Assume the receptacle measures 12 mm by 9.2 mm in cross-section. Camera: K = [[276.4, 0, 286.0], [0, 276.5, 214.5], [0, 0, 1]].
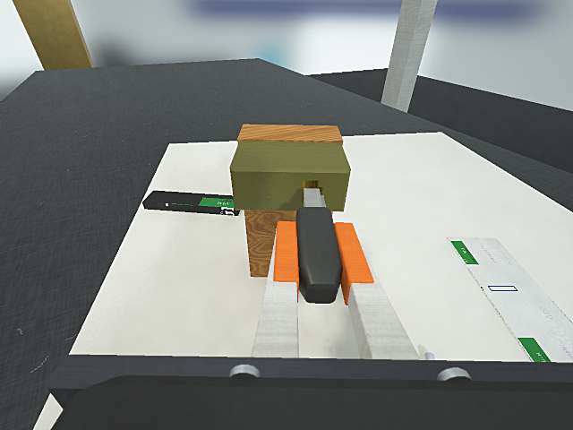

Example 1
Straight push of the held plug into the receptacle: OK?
Yes. It's lined up and straight, so guide it straight in.
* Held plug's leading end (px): x=310, y=199
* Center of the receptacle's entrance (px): x=309, y=192
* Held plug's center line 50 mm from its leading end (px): x=320, y=292
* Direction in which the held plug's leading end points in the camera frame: [0.01, -0.60, 0.80]

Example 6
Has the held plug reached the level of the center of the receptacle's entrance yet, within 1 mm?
No
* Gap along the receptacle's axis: 6.1 mm
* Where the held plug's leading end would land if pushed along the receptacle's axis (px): x=309, y=192
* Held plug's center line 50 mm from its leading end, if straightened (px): x=320, y=292
